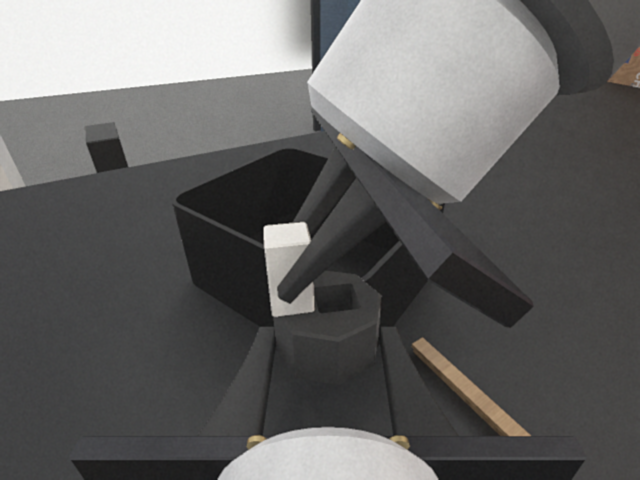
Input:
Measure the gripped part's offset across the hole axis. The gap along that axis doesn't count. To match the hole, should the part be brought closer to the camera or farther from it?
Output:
Farther
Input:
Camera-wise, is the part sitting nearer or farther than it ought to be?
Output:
nearer
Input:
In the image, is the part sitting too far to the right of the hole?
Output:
No
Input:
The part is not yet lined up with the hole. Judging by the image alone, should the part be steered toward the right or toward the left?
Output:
Toward the right
